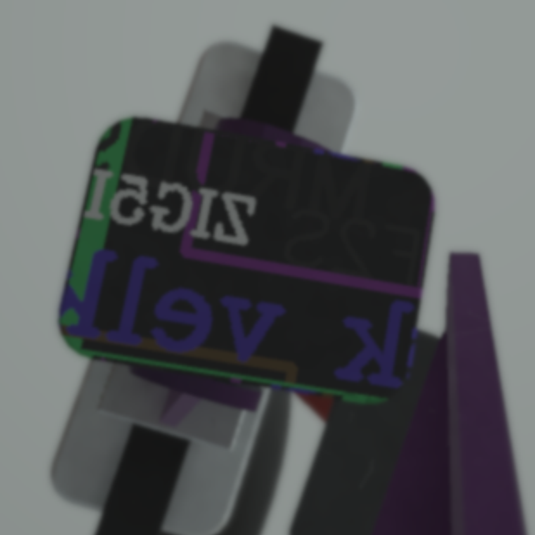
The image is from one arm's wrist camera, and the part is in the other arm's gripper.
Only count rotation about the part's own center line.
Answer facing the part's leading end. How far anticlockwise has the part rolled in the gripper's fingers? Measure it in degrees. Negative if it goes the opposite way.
+8
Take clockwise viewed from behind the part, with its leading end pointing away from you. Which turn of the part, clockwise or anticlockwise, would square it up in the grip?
Anticlockwise
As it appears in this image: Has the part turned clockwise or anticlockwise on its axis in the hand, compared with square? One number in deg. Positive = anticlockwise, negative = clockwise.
+8
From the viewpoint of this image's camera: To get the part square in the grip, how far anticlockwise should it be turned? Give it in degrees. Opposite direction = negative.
-8
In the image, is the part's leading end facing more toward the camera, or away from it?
Toward
